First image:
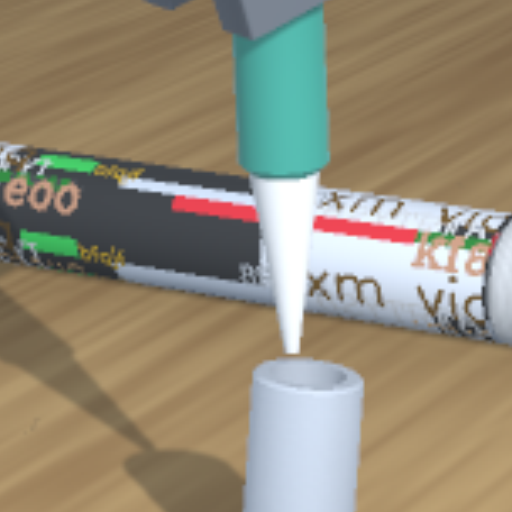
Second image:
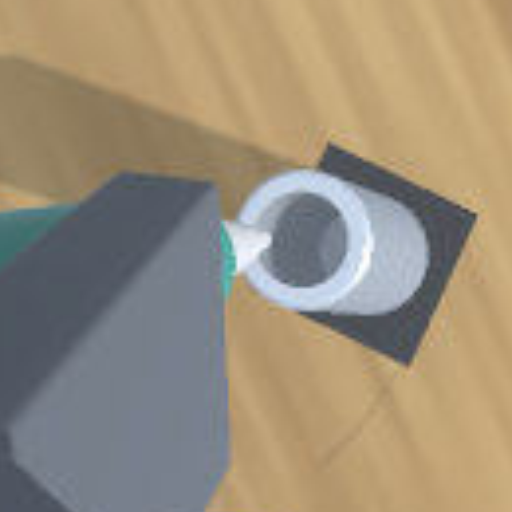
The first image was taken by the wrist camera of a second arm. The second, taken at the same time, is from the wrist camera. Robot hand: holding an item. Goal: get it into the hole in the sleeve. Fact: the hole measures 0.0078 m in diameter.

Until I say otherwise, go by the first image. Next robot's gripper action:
Swing the item's rear end 6 degrees right and 5 degrees away from the camera, pivoting on its tip. Move the item 0.0018 m right and 0.0020 m towards the camera. Then guide it straight in.
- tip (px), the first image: [291, 351]
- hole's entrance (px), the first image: [308, 374]
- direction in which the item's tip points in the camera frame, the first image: [0.08, 0.97, 0.22]
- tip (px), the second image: [262, 238]
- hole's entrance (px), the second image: [301, 239]
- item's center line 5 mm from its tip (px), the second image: [242, 243]
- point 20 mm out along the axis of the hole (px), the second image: [220, 221]
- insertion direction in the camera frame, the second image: [0.07, -0.06, 1.00]
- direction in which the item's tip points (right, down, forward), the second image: [0.08, -0.19, 0.98]
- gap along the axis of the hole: 0.0016 m
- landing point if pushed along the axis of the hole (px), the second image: [268, 239]
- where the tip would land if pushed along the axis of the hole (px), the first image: [290, 366]
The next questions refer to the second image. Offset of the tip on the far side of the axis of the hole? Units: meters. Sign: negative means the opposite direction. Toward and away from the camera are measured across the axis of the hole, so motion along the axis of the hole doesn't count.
0.0027
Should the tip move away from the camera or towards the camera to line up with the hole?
towards
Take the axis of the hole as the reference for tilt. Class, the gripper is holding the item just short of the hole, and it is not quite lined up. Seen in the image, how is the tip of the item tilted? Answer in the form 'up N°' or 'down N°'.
up 8°
